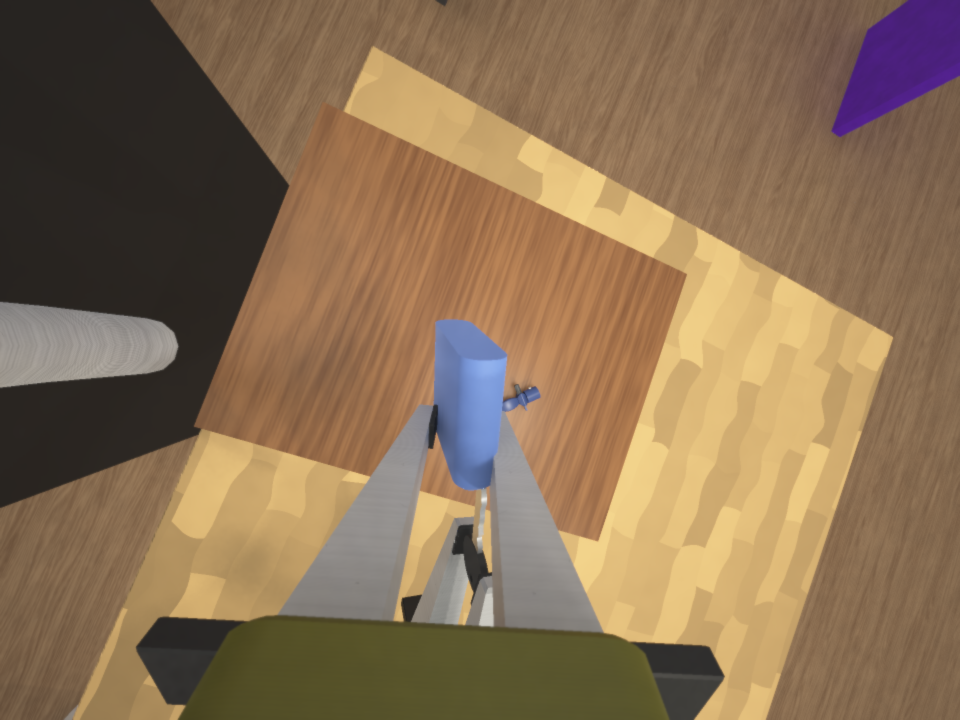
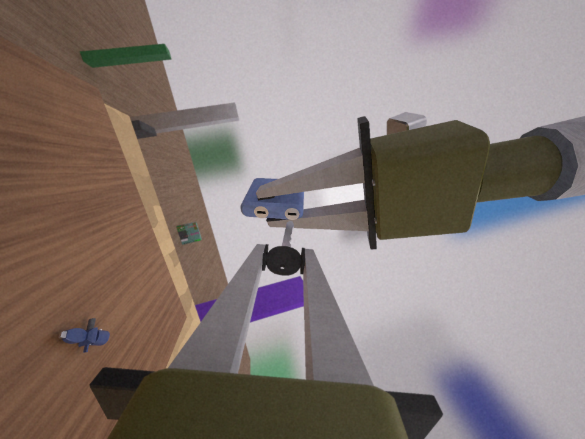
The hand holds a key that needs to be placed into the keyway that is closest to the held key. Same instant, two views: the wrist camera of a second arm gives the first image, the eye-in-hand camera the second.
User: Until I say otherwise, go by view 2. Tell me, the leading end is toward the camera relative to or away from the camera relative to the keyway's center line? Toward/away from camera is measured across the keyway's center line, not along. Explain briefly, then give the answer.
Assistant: View 2: leading end at (291, 222), keyway at (292, 214)
View 1: leading end at (482, 487), keyway at (473, 476)
Let g be the gap along the axis, d the offset away from view 2's camera, and s the offset to the right in view 2
s ≈ 0.0 mm
In view 2 it looks 7.3 mm out along the axis: 0.56 g + 0.83 d = 7.3
In view 1 it looks 3.8 mm out along the axis: 0.79 g - 0.24 d + 0.57 s = 3.8
Solving: g = 6.2 mm, d = 4.6 mm
Final answer: away
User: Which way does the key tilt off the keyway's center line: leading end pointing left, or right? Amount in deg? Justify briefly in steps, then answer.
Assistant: Leading end at (291, 222)
50 mm back along its center line: (283, 263)
If it were straight, that would be at (286, 263)
The difference has a component of 2.9 px left
At about 1.4 px/mm, that's 2.9 / 1.4 = 2.1 mm
Its back end leans asin(2.1 / 50) = 2° that way, so its leading end points right
Final answer: 2° right
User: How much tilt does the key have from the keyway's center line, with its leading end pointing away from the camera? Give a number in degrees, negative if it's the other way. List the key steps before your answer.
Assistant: If it were straight, the key would be seen about 37° from end-on
It's seen about 37° from end-on
Its back end leans 37 - 37 = 0°
Final answer: 0
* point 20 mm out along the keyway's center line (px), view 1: (470, 515)
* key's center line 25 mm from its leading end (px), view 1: (478, 531)
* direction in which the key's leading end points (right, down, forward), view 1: [0.07, -0.93, -0.37]
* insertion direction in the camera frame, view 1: [0.07, -0.94, -0.33]
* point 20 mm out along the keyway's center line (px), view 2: (290, 227)
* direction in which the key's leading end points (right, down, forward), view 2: [0.11, -0.59, 0.80]
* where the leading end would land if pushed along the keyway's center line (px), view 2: (291, 218)
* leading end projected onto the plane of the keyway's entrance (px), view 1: (483, 474)
